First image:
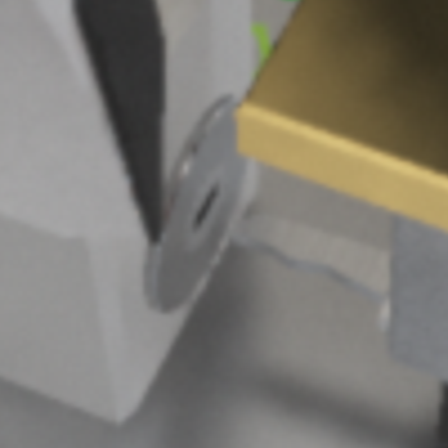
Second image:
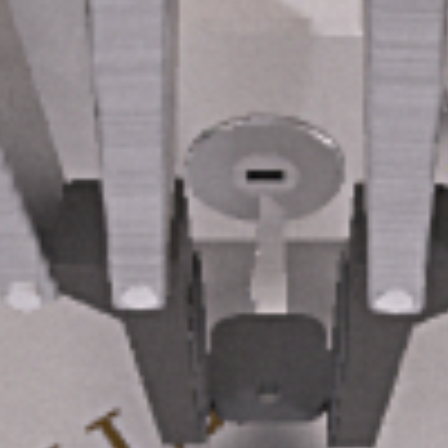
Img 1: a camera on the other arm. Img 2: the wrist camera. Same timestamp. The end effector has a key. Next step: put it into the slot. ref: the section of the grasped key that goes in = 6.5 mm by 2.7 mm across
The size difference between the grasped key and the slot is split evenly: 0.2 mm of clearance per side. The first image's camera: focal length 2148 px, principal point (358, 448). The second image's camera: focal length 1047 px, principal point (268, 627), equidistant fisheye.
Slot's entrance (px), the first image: (205, 207)
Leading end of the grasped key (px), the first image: (234, 231)
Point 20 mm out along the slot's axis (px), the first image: (343, 260)
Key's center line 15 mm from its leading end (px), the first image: (338, 264)
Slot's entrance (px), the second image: (264, 175)
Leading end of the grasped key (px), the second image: (265, 202)
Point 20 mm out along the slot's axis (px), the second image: (262, 258)
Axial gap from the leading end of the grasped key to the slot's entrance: 4 mm
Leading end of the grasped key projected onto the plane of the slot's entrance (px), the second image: (266, 186)
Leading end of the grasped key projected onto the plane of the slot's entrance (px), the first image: (206, 220)
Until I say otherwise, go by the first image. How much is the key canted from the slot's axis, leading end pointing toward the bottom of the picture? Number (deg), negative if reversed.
+3
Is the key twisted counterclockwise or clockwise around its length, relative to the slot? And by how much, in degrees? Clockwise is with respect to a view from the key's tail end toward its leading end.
Can't tell exactly from this view: probably between 12° clockwise and 28° counterclockwise. I'd look again from closer, or from another side.
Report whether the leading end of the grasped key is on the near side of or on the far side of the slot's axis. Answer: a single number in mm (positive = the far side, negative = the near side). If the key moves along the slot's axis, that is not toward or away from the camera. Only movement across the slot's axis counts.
+3
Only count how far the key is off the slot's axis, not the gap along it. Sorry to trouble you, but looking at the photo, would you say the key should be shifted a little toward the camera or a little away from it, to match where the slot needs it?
toward
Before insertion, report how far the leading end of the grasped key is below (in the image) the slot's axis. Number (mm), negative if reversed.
+1
